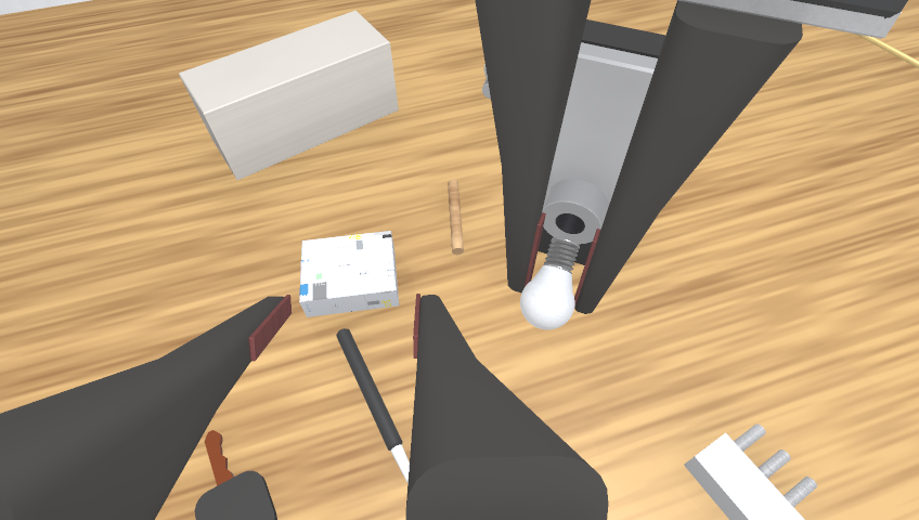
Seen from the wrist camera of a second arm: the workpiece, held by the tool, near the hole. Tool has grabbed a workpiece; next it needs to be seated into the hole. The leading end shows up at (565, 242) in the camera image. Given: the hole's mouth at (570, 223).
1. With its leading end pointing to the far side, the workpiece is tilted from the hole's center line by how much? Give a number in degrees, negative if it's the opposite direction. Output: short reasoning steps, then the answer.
If it were straight, the workpiece would be seen about 52° from end-on
It's seen about 76° from end-on
Its rear end leans 76 - 52 = 24° to the far side, so its leading end points to the near side
Final answer: -24
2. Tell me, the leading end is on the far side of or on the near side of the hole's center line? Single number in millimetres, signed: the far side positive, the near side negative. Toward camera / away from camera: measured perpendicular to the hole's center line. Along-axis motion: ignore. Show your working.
Leading end at (565, 242), hole at (570, 223)
Gap along the axis ≈ 11.0 mm
Pushed straight in, it lands at (572, 222)
Its miss has a component of 2.1 px to the near side
Scale that way ≈ 1.59 px/mm
Offset = 2.1 / 1.59 = 1.3 mm
Final answer: -1.3
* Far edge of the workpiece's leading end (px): (564, 245)
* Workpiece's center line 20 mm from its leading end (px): (551, 289)
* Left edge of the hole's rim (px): (555, 219)
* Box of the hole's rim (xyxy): [555, 213, 585, 234]
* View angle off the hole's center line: 50°
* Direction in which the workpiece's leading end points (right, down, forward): [0.32, -0.94, 0.15]
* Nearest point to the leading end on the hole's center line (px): (563, 243)
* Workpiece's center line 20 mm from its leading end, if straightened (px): (552, 281)
